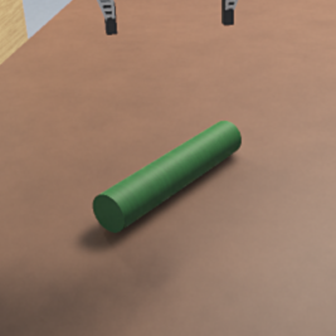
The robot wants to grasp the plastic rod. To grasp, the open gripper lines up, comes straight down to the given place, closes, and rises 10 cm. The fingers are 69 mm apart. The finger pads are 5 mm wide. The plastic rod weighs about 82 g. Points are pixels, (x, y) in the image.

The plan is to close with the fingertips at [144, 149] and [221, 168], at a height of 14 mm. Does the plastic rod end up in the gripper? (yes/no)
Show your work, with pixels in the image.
Way in: clear.
The fingers overlap it by 15 mm from their tips.
Width at the pads: 27 mm
Once gripped, the pads press on it head-on.
Weight: about 82 g
Center of mass: [173, 171], 21 mm horizontally from the middle of where it's gripped
The pads can hold that.
Answer: yes
